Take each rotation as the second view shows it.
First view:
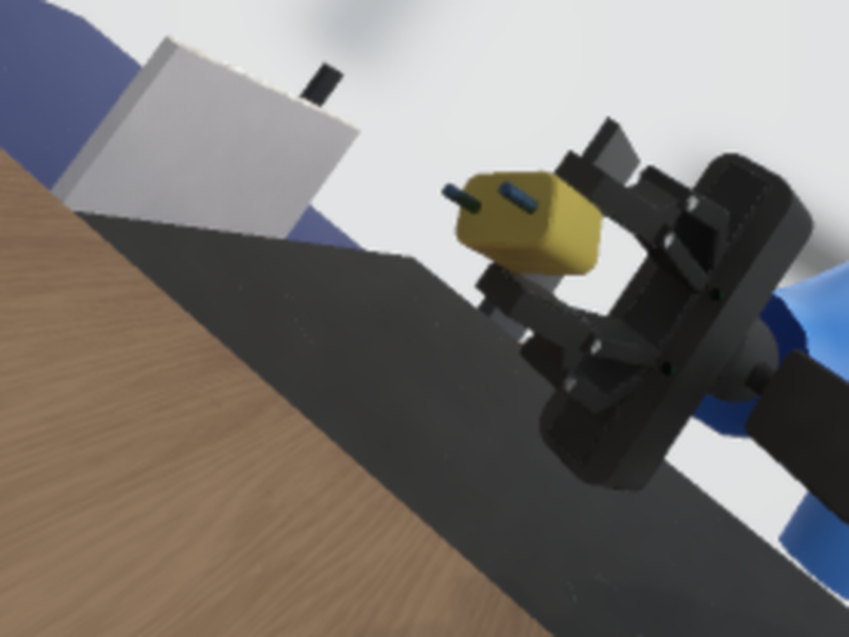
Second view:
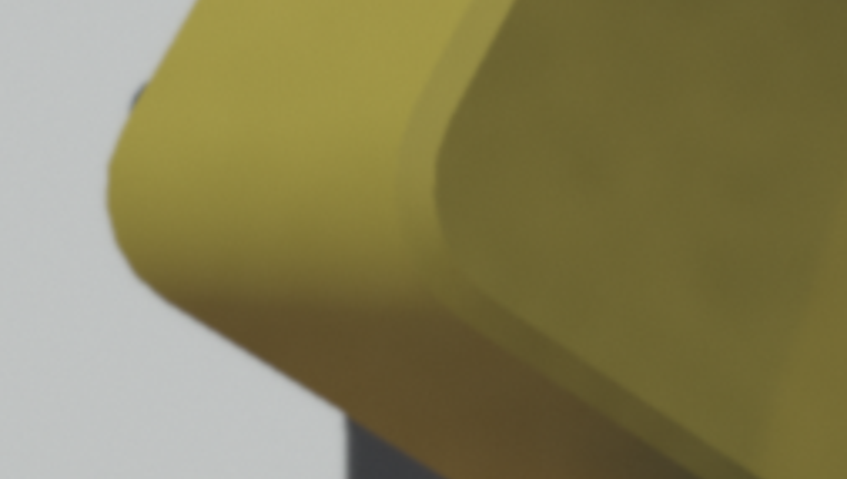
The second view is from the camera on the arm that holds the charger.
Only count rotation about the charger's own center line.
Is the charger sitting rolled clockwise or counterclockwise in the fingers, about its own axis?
clockwise
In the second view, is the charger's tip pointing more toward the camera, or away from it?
away
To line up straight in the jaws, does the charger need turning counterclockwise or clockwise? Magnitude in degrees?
counterclockwise, 32 deg
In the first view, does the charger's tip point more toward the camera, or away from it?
toward
